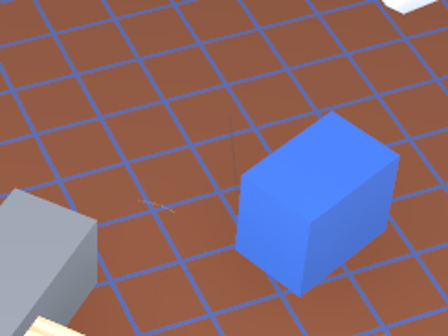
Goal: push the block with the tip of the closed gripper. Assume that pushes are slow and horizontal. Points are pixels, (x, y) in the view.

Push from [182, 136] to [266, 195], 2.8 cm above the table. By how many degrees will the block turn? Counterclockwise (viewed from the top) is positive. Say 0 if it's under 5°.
40
